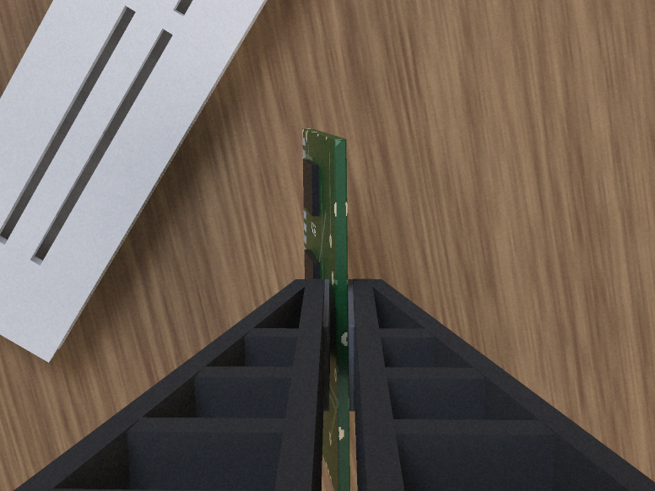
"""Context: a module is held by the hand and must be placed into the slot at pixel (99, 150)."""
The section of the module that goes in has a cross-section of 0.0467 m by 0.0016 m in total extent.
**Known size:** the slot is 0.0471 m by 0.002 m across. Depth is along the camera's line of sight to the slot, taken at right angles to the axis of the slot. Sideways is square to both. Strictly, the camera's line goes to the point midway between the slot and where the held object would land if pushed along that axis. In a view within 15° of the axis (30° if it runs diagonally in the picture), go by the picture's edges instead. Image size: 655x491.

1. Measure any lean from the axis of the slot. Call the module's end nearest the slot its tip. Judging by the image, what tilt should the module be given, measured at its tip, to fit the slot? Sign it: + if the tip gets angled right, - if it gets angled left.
3°
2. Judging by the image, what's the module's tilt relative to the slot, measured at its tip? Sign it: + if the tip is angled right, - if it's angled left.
-3°
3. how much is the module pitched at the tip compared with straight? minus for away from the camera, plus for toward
-10°
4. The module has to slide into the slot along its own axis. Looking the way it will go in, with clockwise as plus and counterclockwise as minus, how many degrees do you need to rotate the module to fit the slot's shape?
+32°
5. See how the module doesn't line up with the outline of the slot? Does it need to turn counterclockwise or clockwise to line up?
clockwise
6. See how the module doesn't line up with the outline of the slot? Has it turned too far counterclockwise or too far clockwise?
counterclockwise
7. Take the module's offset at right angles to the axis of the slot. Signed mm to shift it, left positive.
40 mm
